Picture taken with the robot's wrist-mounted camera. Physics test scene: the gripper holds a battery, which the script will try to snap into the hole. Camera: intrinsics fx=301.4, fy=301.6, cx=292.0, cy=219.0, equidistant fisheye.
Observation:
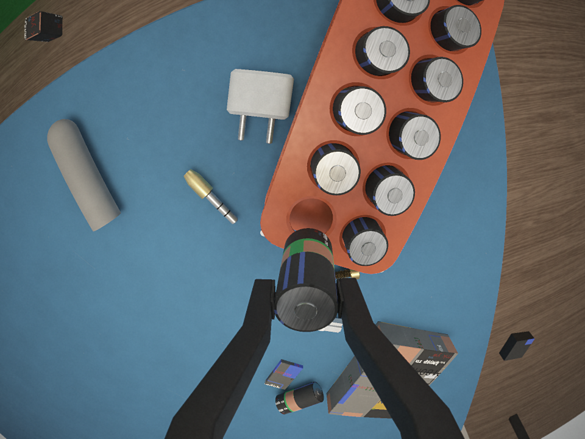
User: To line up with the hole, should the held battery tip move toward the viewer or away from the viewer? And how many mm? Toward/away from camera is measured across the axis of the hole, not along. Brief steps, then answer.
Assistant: Leading end at [308, 249], hole at [311, 219]
Gap along the axis ≈ 29.5 mm
Pushed straight in, it lands at [305, 226]
Its miss has a component of 5.9 px away from the viewer
Scale that way ≈ 1.46 px/mm
Offset = 5.9 / 1.46 = 4.0 mm
Final answer: Toward, 4.0 mm
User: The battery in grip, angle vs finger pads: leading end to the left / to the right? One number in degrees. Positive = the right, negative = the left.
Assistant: 4
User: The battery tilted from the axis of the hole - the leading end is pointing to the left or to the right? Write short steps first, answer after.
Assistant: Leading end at [308, 249]
50 mm back along its center line: [305, 309]
If it were straight, that would be at [314, 309]
The difference has a component of 8.5 px to the left
At about 2.5 px/mm, that's 8.5 / 2.5 = 3.4 mm
Its rear end leans asin(3.4 / 50) = 4° that way, so its leading end points to the right
Final answer: Right
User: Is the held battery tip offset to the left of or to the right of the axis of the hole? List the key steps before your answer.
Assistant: Leading end at [308, 249], hole at [311, 219]
Gap along the axis ≈ 29.5 mm
Pushed straight in, it lands at [305, 226]
Its miss has a component of 6.5 px to the left
Scale that way ≈ 1.6 px/mm
Offset = 6.5 / 1.6 = 4.1 mm
Final answer: Left
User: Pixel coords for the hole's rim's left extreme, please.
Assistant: [289, 222]
